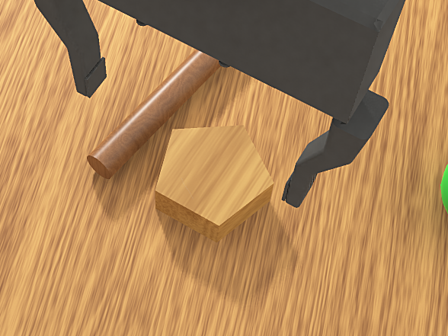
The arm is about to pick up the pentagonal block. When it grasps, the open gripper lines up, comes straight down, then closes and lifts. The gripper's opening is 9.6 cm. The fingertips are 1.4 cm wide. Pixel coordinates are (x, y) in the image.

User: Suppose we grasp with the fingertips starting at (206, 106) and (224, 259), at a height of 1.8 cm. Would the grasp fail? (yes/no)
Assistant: no
